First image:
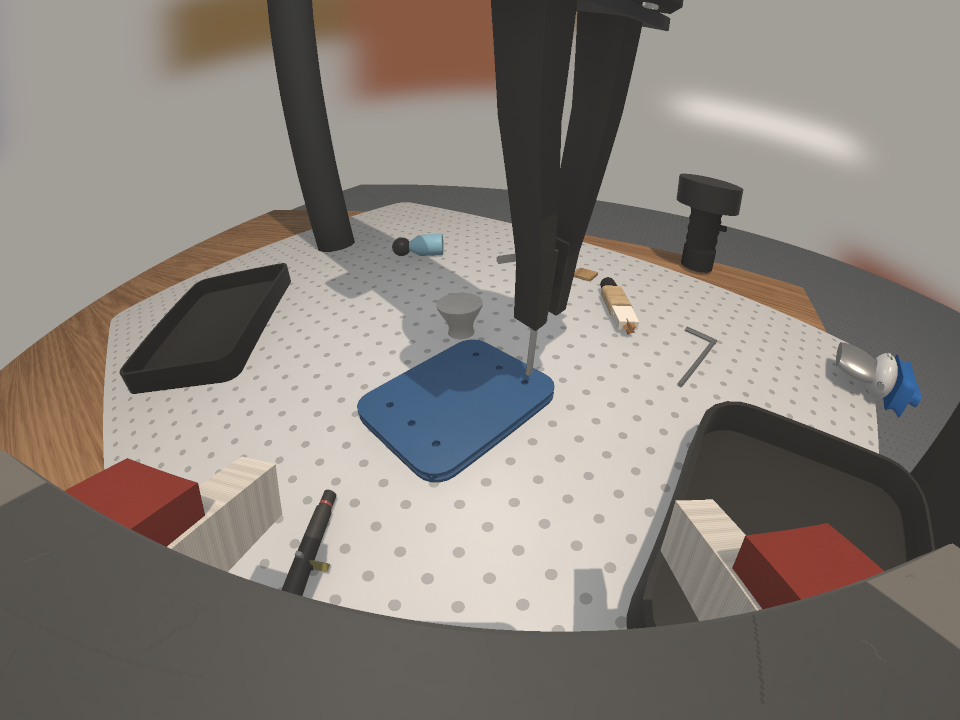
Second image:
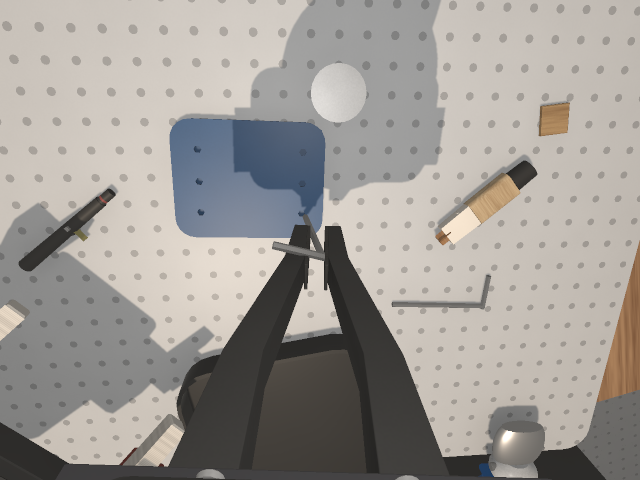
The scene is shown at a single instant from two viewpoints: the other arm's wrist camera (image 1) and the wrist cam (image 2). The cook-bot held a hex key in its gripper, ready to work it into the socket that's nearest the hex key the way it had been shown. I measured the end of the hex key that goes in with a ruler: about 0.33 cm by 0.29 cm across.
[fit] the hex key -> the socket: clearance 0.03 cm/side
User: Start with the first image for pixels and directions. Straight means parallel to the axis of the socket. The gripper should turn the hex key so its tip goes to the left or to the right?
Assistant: So the tip goes to the right.
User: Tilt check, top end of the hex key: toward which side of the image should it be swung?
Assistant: Left
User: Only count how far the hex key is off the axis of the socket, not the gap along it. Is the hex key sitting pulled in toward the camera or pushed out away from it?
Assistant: Pushed out away from the camera, 1 mm.
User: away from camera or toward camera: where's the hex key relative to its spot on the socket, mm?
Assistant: away from camera, 1 mm
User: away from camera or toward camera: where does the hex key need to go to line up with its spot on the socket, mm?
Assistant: toward camera, 1 mm
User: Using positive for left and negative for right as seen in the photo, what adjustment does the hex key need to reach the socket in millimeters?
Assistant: +2 mm
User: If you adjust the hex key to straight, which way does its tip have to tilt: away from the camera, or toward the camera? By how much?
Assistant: Away from the camera, 2 degrees
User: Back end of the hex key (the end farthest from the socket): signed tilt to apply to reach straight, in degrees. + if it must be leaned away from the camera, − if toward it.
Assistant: -2°
